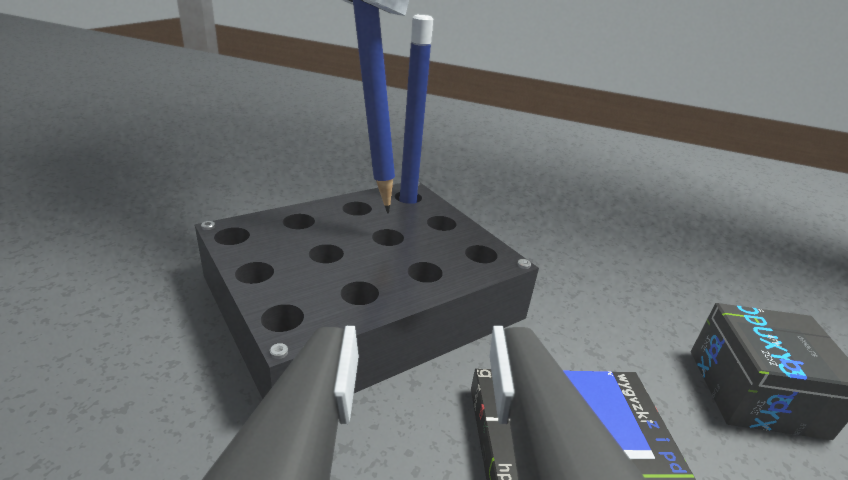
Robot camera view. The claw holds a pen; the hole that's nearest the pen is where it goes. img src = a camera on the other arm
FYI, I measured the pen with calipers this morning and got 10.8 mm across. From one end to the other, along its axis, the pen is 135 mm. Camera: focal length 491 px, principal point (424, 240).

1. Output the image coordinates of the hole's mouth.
(388, 237)

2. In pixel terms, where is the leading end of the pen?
(388, 213)

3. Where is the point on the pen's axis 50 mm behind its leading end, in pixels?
(377, 117)

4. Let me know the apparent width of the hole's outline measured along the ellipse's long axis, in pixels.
32 px

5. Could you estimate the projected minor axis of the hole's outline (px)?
17 px

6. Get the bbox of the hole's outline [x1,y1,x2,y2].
[372, 229, 403, 245]

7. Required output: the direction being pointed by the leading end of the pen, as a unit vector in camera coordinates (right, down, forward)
[0.06, 0.88, 0.47]

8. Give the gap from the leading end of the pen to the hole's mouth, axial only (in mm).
14.5 mm

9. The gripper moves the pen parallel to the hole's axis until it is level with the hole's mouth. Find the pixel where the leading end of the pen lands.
(386, 236)

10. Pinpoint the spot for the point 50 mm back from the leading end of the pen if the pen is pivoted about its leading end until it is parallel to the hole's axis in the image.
(393, 119)

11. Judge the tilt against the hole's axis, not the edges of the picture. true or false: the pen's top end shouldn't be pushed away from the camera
true

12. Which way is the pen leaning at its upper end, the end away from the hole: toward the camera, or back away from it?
Back away from it

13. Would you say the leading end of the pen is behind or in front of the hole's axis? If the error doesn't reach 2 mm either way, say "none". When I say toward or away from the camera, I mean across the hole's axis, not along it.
none

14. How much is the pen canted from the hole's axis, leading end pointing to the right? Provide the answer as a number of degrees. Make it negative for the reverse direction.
9

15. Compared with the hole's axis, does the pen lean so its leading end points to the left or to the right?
right
